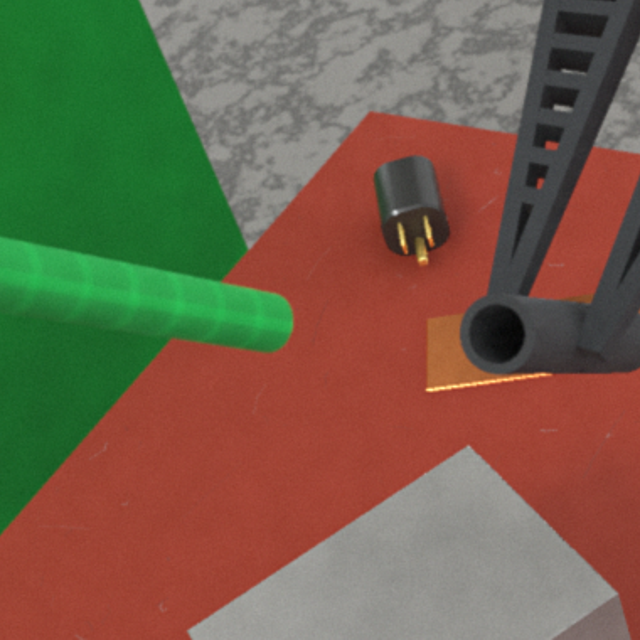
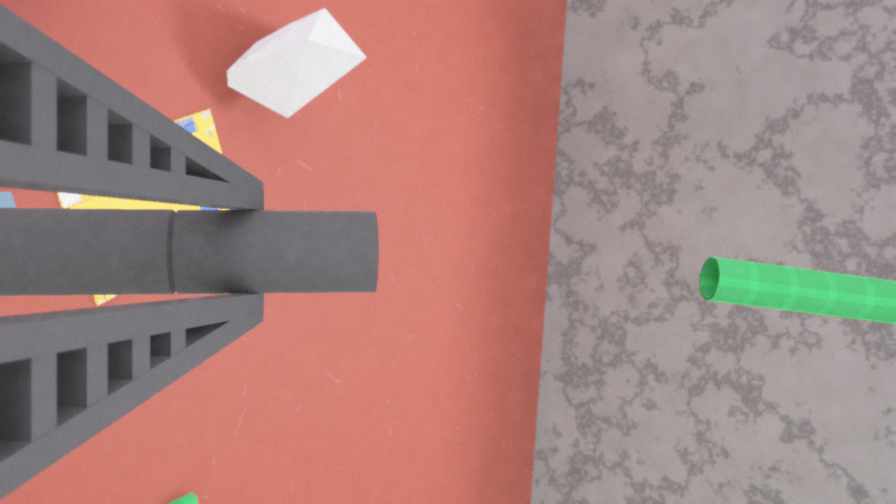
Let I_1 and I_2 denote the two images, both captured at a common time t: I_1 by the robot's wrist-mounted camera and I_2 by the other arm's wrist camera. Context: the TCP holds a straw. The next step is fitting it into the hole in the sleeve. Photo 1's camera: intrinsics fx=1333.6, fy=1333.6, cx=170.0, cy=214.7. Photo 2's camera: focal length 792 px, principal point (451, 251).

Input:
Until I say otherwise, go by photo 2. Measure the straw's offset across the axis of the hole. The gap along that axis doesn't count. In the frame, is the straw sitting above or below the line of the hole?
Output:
Below
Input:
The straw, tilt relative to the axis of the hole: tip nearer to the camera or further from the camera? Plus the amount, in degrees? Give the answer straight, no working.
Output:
3 deg further
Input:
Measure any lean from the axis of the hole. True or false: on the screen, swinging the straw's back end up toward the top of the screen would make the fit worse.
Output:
False
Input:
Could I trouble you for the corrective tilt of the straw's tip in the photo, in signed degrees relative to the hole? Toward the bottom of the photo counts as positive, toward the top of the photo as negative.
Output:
+7°
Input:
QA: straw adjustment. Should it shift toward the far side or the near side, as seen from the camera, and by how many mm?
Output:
Near side, 1.1 mm
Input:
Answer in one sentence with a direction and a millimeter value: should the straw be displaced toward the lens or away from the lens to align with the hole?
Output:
It should be displaced 1.1 mm toward the lens.
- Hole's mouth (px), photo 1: (496, 333)
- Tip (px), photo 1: (269, 323)
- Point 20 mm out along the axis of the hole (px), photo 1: (442, 331)
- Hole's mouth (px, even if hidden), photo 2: (374, 251)
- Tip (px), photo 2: (709, 278)
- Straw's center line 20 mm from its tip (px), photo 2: (810, 291)
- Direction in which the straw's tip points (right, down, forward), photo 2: [-0.98, -0.12, -0.13]
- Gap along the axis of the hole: 0.0609 m
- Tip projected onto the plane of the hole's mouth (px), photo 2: (374, 280)
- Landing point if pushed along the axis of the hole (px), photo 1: (468, 332)
